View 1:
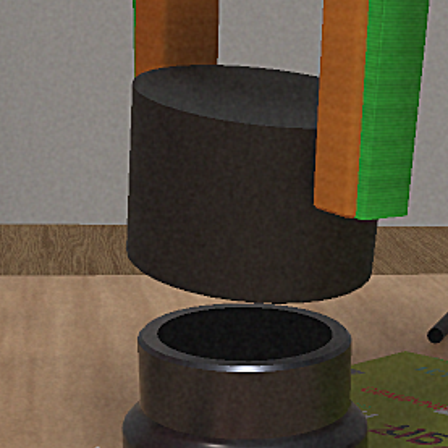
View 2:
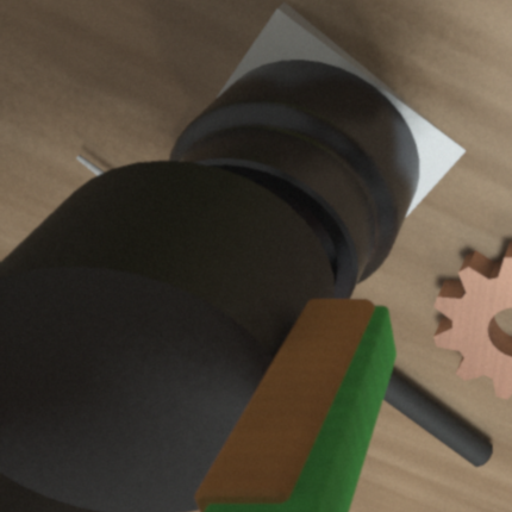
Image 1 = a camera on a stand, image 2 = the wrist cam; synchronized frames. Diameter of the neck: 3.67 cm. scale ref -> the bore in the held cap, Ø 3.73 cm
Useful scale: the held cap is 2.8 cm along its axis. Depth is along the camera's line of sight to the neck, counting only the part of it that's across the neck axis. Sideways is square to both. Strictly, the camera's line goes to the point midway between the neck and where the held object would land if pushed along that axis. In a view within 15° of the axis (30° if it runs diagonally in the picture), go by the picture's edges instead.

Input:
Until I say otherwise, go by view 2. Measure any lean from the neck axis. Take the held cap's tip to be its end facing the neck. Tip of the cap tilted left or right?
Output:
Left

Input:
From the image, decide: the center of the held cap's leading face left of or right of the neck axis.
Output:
left

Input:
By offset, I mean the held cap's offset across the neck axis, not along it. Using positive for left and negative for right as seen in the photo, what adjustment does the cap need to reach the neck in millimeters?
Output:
-4.4 mm

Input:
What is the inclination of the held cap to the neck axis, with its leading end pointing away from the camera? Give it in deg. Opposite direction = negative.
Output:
5

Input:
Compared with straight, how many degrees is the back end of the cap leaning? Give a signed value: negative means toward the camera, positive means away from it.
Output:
-5°

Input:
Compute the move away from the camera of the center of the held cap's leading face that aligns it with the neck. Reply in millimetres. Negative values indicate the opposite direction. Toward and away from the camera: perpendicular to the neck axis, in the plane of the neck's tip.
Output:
0.5
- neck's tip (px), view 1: (245, 332)
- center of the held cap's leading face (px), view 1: (250, 260)
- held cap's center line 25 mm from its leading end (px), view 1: (261, 115)
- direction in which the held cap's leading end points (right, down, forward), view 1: [-0.13, 0.89, 0.44]
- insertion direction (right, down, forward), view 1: [-0.04, 0.92, 0.39]
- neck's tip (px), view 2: (249, 255)
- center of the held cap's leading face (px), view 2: (197, 279)
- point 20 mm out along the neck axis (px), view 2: (198, 328)
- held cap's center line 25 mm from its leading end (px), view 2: (130, 386)
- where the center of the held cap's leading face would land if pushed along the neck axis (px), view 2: (227, 239)
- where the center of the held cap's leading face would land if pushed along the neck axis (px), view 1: (250, 325)
